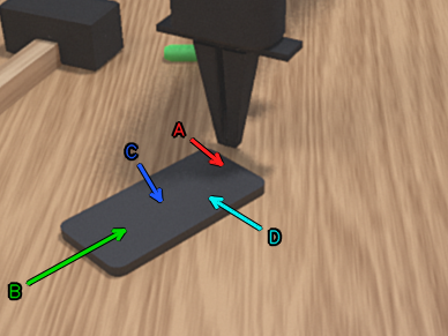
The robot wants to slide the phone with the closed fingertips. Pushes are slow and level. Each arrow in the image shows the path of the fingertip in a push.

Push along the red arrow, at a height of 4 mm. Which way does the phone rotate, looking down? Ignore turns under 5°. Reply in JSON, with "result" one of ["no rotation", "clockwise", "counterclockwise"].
{"result": "clockwise"}

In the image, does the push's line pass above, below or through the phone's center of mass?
Above it

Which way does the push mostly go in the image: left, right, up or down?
right

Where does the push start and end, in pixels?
From (192, 140) to (221, 163)
